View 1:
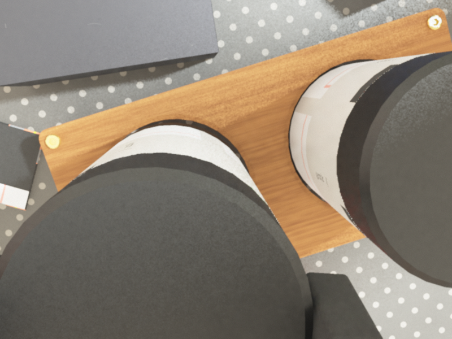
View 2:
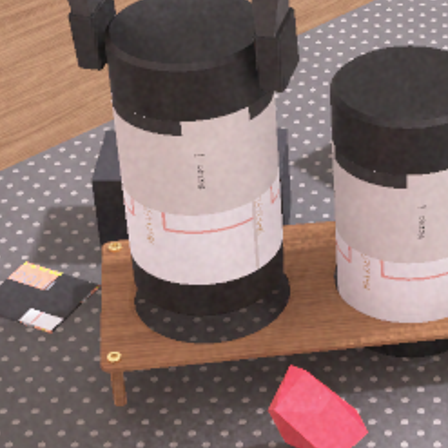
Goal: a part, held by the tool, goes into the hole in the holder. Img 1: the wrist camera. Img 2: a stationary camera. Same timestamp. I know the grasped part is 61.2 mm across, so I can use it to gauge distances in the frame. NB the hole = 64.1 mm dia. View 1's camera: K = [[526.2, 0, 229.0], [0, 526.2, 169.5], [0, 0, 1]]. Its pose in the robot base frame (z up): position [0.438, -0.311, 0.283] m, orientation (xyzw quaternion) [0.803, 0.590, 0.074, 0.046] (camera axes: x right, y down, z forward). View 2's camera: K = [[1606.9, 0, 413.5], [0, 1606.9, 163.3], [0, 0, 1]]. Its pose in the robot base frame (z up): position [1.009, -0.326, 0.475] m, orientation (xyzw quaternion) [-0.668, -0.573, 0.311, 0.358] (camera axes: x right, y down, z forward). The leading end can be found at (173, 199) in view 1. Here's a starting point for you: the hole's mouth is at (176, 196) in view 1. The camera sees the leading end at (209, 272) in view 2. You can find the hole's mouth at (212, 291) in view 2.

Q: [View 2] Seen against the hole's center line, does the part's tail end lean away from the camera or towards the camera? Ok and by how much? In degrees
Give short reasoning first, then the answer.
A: If it were straight, the part would be seen about 53° from end-on
It's seen about 53° from end-on
Its tail end leans 53 - 53 = 0°
So: 0°
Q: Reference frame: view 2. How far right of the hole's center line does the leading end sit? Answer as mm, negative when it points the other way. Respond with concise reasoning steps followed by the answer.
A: Leading end at (209, 272), hole at (212, 291)
Gap along the axis ≈ 9.5 mm
Pushed straight in, it lands at (211, 290)
Its miss has a component of 1.0 px left
Scale that way ≈ 2.45 px/mm
Offset = 1.0 / 2.45 = 0.4 mm
So: -0.4
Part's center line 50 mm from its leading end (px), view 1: (167, 234)
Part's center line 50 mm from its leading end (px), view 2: (200, 170)
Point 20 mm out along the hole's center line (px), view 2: (208, 252)
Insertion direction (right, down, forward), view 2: [0.01, 0.83, 0.55]
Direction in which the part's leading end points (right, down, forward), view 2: [0.00, 0.83, 0.55]
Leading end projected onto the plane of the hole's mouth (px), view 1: (174, 194)
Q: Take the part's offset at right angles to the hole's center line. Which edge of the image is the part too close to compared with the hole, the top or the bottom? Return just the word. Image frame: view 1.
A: top
